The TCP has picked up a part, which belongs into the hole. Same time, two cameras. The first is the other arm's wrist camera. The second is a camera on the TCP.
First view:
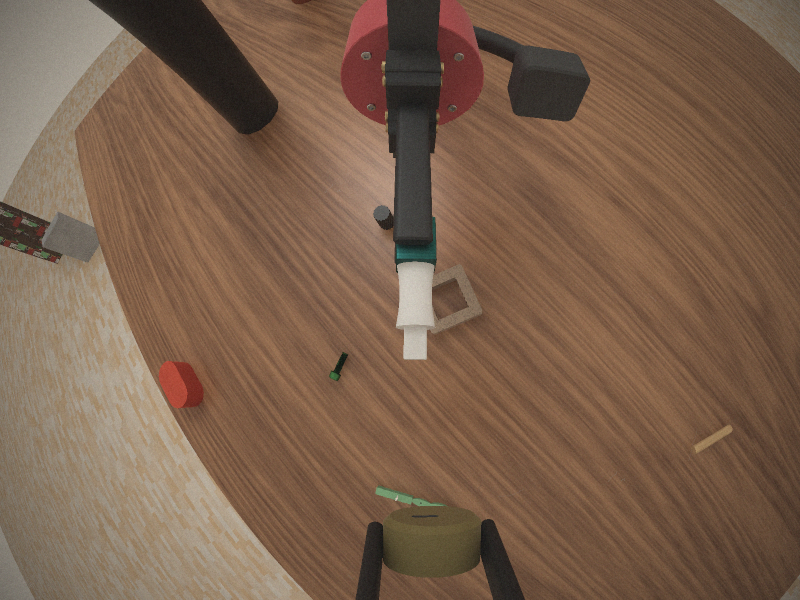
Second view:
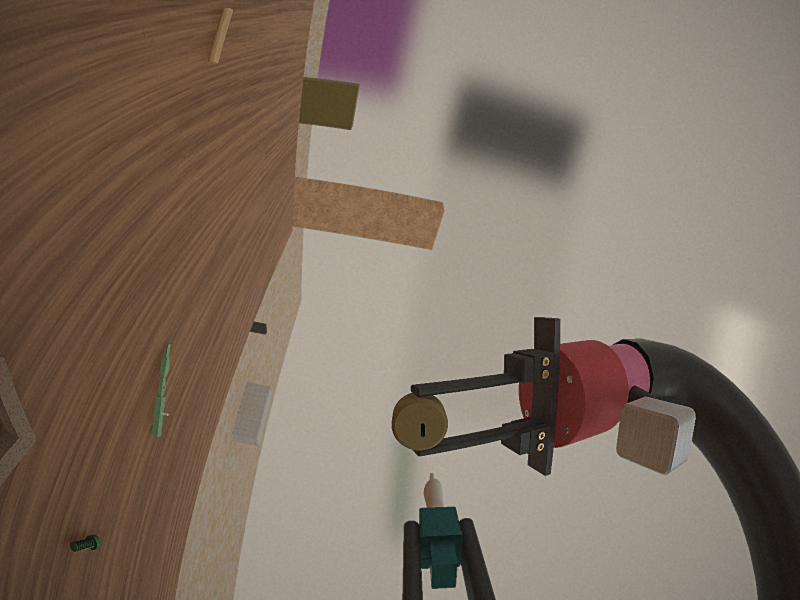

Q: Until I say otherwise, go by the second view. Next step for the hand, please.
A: Shift the part 1.5 mm left and 3.5 mm towards the camera. Then push it straight in.
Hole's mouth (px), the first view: (425, 516)
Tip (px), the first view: (415, 359)
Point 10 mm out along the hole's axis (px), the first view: (425, 486)
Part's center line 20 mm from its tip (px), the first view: (415, 300)
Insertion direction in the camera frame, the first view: [-0.01, 0.95, -0.33]
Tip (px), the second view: (431, 480)
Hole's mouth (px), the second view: (422, 430)
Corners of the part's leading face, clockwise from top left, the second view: (429, 472), (433, 472), (433, 487), (429, 487)
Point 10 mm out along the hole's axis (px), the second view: (423, 437)
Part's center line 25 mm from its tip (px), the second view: (435, 511)
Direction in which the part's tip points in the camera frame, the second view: [0.02, -0.01, 1.00]
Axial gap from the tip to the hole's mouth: 51.0 mm
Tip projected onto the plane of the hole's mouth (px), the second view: (426, 435)
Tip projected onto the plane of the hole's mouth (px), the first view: (414, 517)
